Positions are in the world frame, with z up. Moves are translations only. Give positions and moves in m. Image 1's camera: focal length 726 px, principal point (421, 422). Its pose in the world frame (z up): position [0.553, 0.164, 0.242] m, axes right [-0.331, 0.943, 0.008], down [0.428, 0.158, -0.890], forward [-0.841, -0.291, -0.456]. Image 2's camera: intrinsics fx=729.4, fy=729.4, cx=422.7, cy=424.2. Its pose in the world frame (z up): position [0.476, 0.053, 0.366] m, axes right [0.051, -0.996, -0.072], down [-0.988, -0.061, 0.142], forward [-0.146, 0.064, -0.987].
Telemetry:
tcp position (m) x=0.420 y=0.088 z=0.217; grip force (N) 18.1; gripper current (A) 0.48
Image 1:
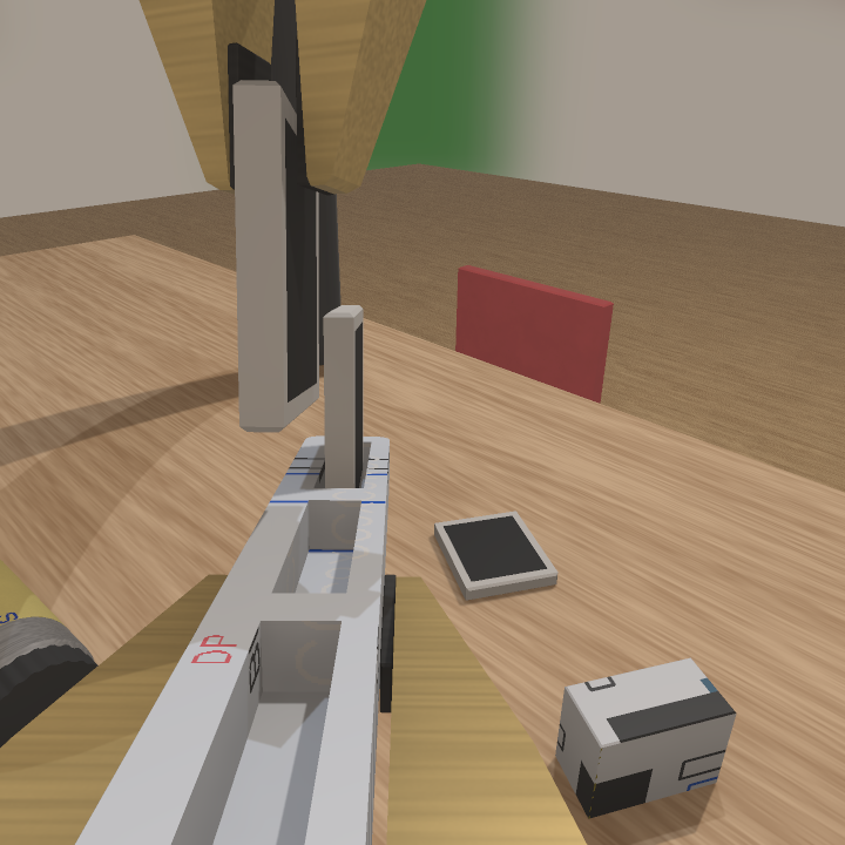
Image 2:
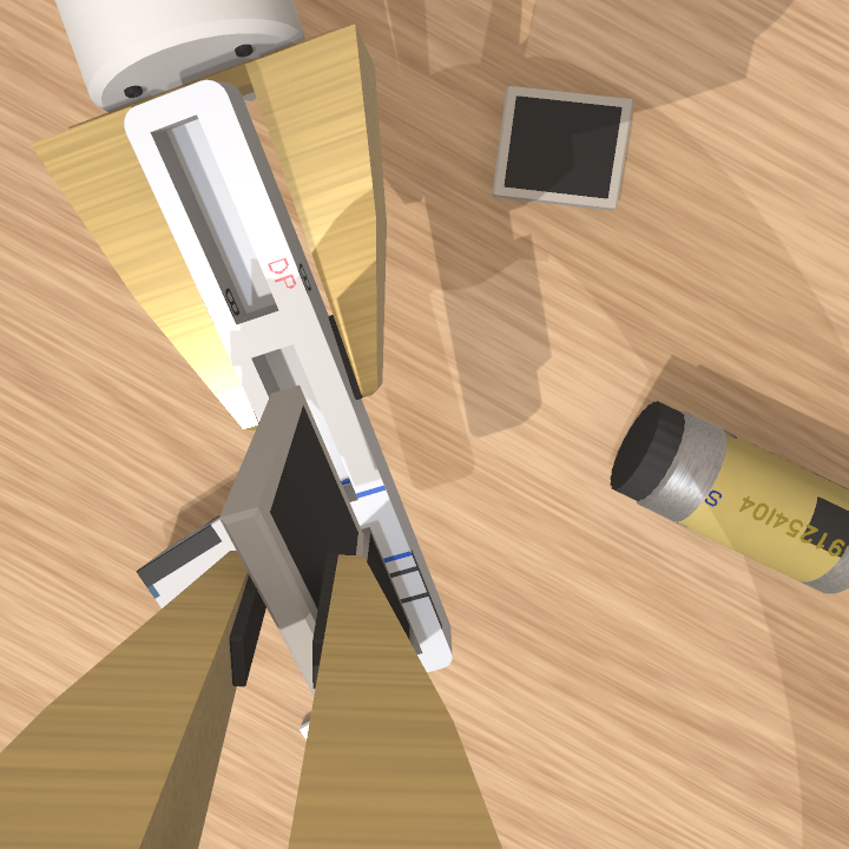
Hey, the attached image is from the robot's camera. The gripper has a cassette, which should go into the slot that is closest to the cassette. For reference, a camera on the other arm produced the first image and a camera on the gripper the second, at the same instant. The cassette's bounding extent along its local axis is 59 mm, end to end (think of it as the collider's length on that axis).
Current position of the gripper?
x=0.420 y=0.088 z=0.217
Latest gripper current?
0.48 A
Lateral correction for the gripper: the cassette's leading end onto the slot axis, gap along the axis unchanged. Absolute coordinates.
x=0.418 y=0.096 z=0.217
